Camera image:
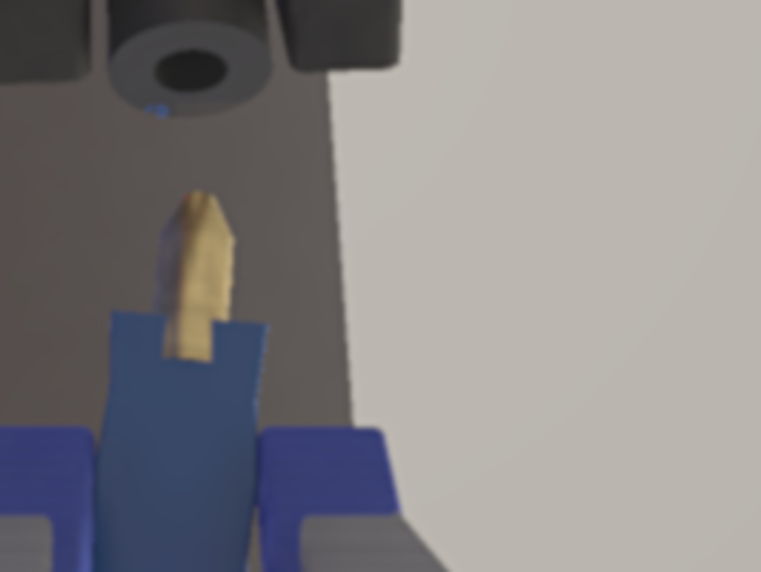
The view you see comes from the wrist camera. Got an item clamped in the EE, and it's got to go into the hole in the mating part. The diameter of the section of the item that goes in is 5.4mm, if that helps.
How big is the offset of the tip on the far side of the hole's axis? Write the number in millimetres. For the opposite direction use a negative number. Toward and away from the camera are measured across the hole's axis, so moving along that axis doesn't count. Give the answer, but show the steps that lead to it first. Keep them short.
Tip at (199, 197), hole at (190, 71)
Gap along the axis ≈ 11.8 mm
Pushed straight in, it lands at (191, 69)
Its miss has a component of 2.3 px nearer to the camera
Scale that way ≈ 7.2 px/mm
Offset = 2.3 / 7.2 = 0.3 mm
Answer: -0.3
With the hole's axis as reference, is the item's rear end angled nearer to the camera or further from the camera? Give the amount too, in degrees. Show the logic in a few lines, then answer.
If it were straight, the item would be seen about 59° from end-on
It's seen about 70° from end-on
Its rear end leans 70 - 59 = 11° further from the camera, so its tip points nearer to the camera
Answer: Further, 11°
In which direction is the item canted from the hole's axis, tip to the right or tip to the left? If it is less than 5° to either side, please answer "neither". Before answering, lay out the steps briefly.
Tip at (199, 197)
20 mm back along its center line: (177, 471)
If it were straight, that would be at (217, 456)
The difference has a component of 41.5 px to the left
At about 14.69 px/mm, that's 41.5 / 14.69 = 2.8 mm
Its rear end leans asin(2.8 / 20) = 8° that way, so its tip points to the right
Answer: Right
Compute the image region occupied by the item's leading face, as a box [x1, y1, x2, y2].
[185, 192, 214, 202]
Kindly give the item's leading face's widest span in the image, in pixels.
29 px
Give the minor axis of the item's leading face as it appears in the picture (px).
10 px
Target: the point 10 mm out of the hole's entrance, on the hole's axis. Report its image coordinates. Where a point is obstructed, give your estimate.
(197, 178)
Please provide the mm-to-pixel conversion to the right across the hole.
12.4
